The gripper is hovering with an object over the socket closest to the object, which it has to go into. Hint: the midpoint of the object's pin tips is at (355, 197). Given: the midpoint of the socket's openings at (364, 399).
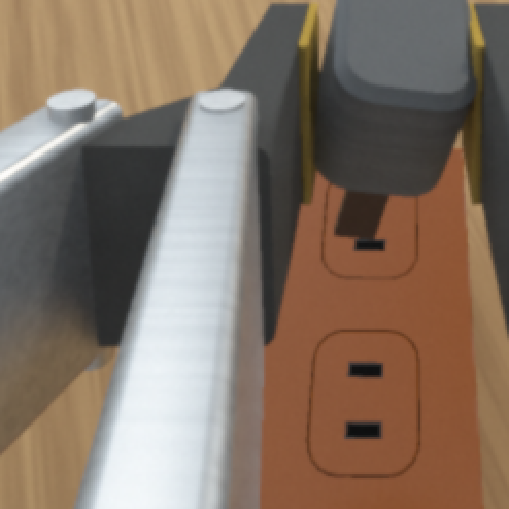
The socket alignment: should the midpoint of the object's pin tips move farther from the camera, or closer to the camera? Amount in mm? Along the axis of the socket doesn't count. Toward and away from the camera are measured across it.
Farther, 3.7 mm
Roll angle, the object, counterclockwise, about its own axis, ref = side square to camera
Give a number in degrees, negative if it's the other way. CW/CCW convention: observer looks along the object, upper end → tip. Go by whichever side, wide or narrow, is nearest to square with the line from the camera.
13
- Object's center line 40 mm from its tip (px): (406, 30)
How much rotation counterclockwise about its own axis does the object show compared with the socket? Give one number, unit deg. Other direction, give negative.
1
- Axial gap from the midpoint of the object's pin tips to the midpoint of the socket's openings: 87.5 mm
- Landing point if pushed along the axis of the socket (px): (365, 417)
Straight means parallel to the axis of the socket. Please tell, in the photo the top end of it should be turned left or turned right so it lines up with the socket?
left
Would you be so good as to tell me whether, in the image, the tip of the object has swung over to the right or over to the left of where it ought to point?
It has swung 11° over to the left.
